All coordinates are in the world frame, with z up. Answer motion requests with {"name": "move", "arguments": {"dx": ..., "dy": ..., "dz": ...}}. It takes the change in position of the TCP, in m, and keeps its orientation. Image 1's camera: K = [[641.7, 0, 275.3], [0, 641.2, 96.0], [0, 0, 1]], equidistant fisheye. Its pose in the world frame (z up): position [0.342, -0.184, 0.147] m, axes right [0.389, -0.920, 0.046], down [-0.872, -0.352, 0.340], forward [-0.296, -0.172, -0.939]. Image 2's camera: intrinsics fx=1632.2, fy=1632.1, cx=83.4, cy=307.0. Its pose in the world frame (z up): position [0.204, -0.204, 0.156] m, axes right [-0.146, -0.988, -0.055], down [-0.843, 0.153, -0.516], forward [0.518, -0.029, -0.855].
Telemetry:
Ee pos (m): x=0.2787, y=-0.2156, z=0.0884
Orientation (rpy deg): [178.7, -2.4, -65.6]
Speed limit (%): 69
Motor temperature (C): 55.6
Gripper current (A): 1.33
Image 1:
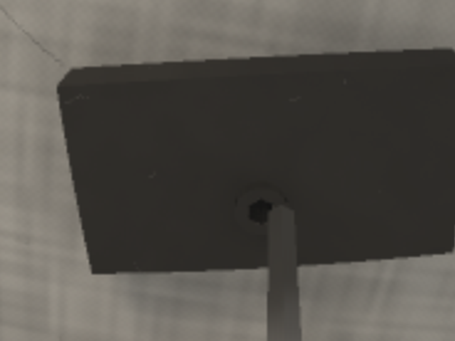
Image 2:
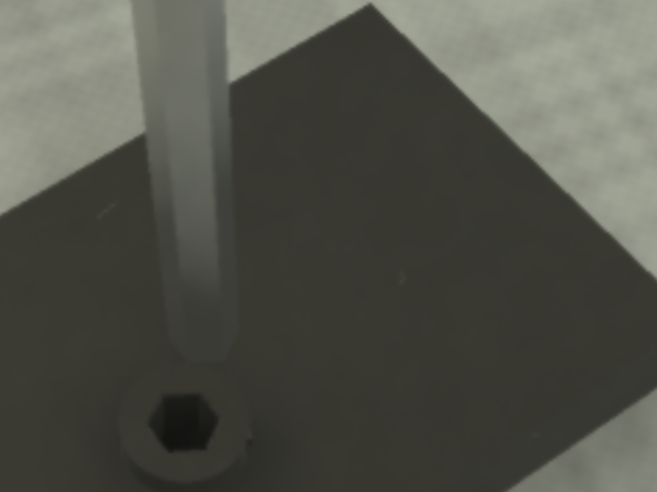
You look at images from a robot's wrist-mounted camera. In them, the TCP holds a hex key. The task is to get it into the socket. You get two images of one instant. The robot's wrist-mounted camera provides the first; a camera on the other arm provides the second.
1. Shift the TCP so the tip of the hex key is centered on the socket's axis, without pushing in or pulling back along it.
{"name": "move", "arguments": {"dx": -0.0045, "dy": 0.0027, "dz": 0.0000}}
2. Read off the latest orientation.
[178.7, -2.4, -65.6]
